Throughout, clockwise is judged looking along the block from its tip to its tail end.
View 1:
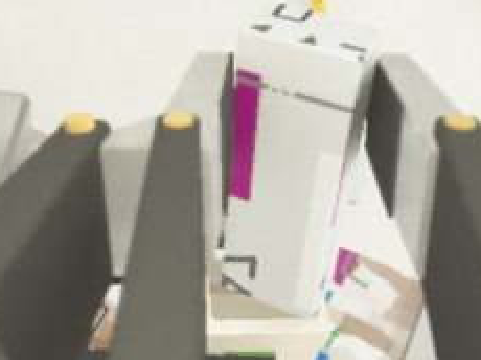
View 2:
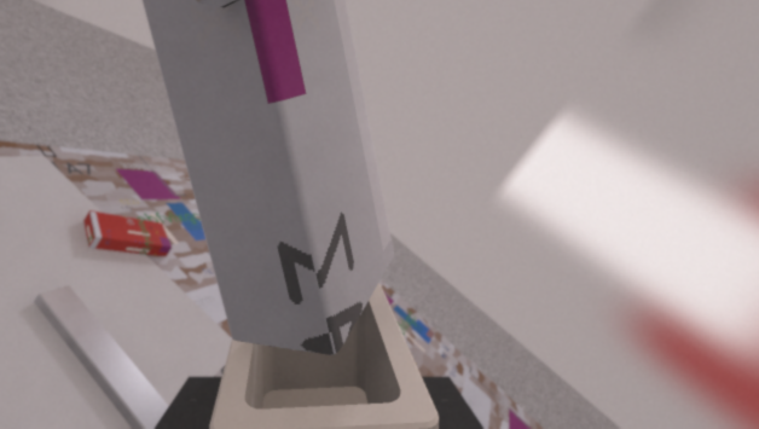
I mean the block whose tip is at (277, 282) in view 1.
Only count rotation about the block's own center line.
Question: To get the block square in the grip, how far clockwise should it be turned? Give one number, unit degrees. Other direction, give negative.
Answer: +23
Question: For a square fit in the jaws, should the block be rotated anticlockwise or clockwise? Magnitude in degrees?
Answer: 23° clockwise
